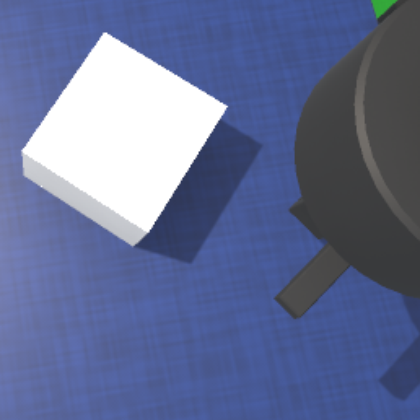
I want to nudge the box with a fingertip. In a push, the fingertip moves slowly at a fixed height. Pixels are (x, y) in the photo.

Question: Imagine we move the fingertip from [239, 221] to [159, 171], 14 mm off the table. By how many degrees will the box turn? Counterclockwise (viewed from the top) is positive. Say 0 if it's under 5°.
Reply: 0
